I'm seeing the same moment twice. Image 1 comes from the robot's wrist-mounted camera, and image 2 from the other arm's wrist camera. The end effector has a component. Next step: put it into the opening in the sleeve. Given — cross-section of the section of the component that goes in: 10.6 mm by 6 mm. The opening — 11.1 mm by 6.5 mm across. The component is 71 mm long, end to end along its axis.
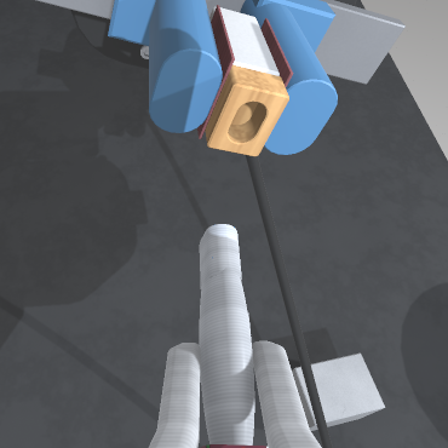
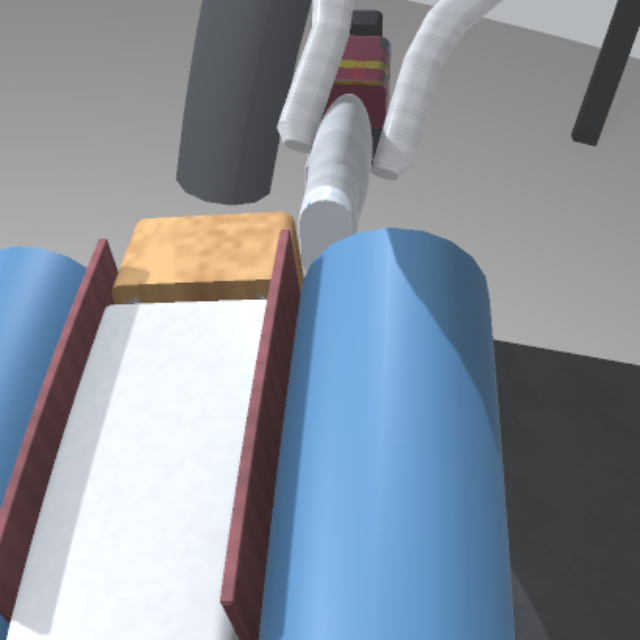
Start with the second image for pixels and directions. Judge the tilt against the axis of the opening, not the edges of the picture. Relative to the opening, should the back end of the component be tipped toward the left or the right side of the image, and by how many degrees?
Toward the left side, 2 degrees
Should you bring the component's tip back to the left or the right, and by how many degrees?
The right, 2°
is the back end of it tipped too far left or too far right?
right
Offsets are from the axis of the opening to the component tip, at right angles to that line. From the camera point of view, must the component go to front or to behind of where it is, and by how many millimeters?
To front, 10.8 mm
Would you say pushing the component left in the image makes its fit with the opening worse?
No
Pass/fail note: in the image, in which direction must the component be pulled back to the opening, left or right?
Left
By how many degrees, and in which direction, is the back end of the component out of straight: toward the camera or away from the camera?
10°, away from the camera
